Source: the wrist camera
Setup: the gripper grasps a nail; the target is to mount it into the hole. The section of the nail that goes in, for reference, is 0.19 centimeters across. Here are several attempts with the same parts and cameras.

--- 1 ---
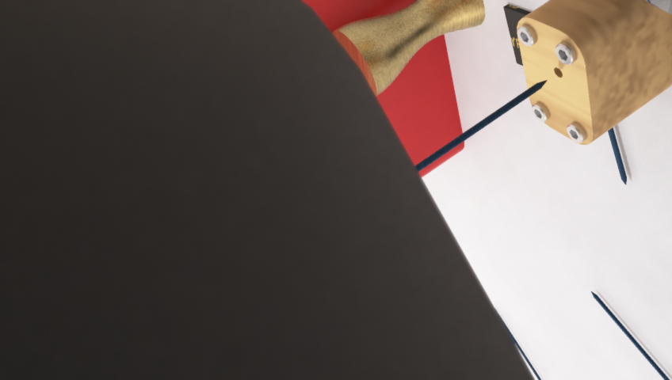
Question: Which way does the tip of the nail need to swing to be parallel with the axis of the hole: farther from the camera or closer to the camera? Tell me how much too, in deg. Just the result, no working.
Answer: 0°
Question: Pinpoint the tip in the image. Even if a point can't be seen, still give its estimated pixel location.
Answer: [546, 80]

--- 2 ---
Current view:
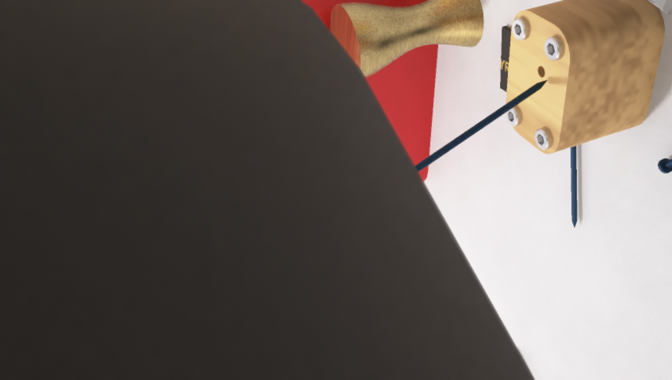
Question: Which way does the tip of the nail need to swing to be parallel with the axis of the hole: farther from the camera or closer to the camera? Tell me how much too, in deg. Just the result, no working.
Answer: 4° farther
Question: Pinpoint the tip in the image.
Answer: [546, 80]

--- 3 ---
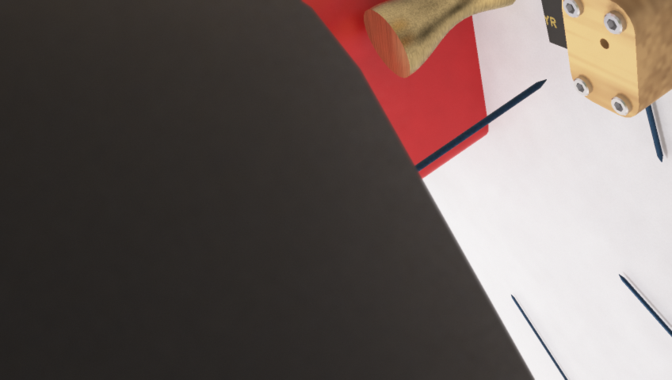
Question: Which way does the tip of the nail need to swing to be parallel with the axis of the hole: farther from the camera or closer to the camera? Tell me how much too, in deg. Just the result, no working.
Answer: 0°
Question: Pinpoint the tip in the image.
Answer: [546, 79]

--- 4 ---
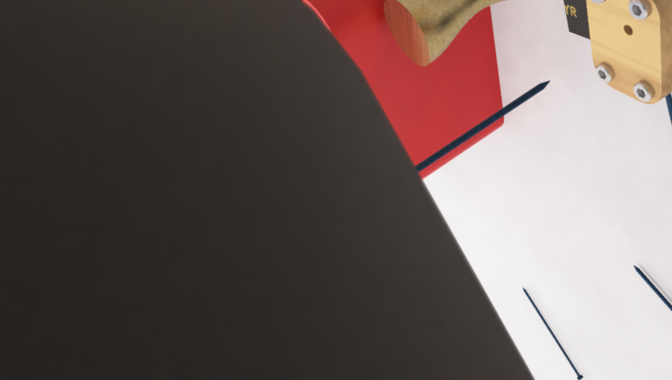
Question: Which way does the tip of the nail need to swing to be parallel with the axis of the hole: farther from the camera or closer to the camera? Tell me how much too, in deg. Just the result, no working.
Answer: 1° farther
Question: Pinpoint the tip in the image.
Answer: [549, 80]
